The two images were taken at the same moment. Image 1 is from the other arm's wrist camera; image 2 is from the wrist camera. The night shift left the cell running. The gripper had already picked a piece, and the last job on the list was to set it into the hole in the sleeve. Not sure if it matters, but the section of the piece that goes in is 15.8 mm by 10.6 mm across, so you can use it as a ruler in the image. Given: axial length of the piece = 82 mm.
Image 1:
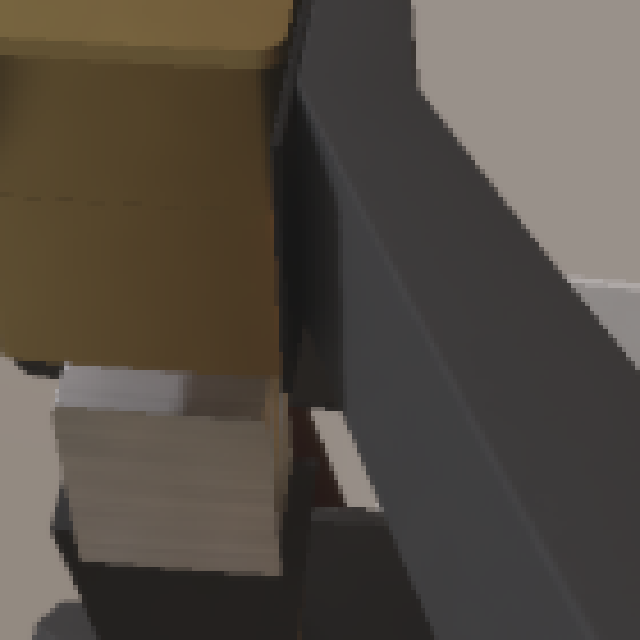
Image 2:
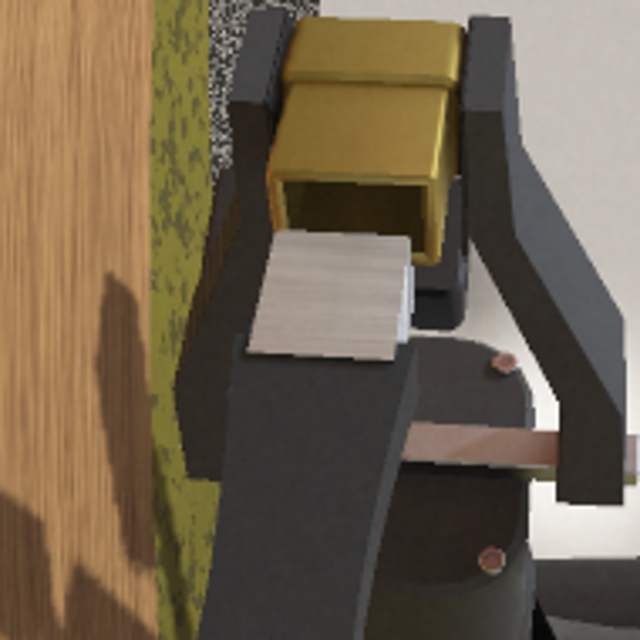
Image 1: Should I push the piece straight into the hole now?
Yes. It's lined up and straight, so guide it straight in.
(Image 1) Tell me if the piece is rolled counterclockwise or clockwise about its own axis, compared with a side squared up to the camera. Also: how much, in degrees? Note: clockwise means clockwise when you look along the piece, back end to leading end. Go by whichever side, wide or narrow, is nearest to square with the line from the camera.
13° counterclockwise
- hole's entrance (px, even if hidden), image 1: (160, 299)
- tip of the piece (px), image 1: (168, 365)
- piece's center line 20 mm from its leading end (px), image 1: (190, 532)
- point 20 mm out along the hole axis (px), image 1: (183, 478)
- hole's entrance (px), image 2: (353, 220)
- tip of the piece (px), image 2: (346, 262)
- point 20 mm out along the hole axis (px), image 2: (330, 348)
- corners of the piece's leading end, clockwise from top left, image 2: (279, 230), (407, 236), (410, 294), (288, 287)
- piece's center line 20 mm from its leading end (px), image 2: (321, 398)
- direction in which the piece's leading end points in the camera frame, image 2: [0.07, -0.79, 0.61]
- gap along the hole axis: 7 mm
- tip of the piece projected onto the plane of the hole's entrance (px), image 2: (353, 220)
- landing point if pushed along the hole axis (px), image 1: (160, 299)
